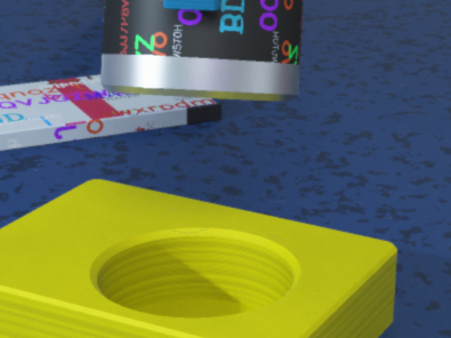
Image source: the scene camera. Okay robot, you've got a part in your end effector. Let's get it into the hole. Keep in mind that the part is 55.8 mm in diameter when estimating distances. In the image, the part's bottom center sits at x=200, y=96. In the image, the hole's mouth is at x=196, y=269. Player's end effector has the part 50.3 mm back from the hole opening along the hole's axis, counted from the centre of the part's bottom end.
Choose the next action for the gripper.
Swing the part's rear end 3° left and 17° toward the camera, pivoting on its bottom. Shift the part 1.0 mm left and 7.9 mm toward the camera. Then guide it straight in.
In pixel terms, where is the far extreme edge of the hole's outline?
x=196, y=230
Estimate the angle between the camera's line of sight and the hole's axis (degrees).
65°
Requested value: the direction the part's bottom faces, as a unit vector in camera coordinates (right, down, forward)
[-0.05, 1.00, 0.04]
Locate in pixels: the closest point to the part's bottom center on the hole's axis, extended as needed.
x=196, y=105
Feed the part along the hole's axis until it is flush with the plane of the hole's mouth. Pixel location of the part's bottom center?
x=199, y=257
